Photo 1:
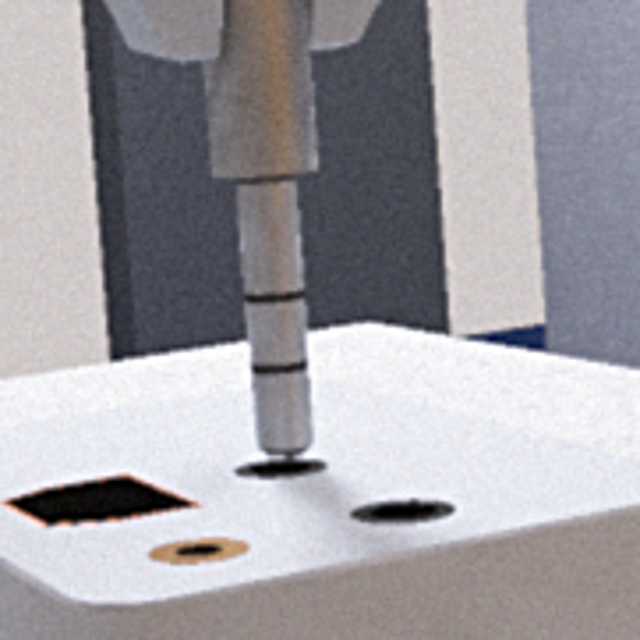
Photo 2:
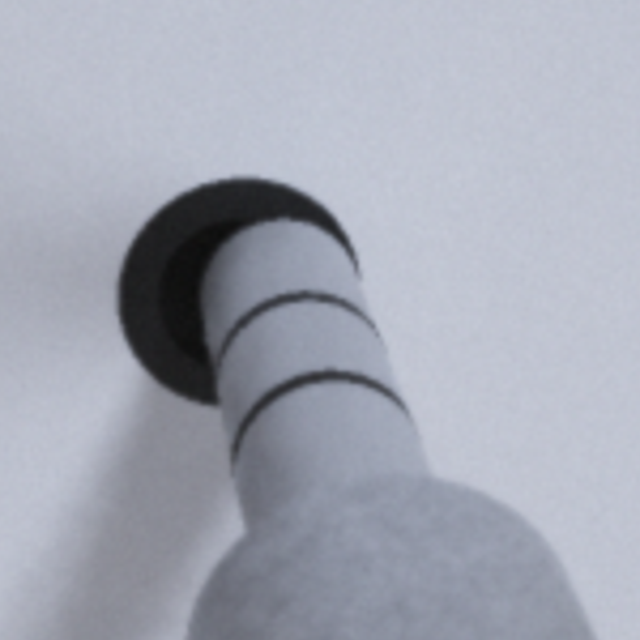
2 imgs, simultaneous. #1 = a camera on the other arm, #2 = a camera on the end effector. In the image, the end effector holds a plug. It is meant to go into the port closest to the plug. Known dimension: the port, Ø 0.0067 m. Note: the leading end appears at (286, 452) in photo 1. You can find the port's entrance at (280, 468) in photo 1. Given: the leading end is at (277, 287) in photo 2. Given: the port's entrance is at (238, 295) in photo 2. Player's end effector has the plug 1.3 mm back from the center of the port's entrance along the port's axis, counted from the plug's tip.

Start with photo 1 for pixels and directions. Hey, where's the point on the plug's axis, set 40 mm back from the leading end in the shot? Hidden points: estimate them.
(258, 78)
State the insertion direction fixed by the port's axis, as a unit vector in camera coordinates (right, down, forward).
[0.08, 0.99, 0.07]
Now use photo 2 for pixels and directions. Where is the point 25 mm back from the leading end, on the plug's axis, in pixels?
(358, 572)
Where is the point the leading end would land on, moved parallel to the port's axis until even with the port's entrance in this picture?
(273, 276)
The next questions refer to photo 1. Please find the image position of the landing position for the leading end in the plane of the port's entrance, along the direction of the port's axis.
(287, 464)
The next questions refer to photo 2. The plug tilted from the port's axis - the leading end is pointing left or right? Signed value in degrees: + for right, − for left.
0
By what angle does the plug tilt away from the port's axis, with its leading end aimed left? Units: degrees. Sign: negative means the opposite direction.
0
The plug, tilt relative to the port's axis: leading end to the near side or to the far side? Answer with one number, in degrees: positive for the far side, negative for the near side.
0
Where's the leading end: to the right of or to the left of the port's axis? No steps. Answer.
right
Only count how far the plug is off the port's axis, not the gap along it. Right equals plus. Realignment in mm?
-1.6 mm
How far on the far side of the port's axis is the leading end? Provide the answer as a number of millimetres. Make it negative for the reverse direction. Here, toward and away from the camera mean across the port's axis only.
-0.4
